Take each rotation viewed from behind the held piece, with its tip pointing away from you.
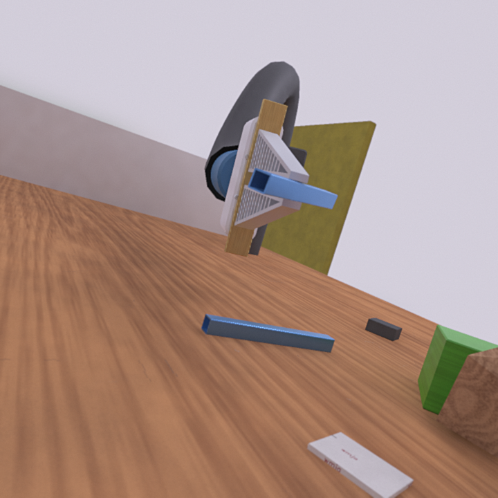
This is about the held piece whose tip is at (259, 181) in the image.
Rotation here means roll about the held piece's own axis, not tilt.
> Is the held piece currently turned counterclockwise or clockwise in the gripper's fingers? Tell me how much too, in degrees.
Counterclockwise, 7°
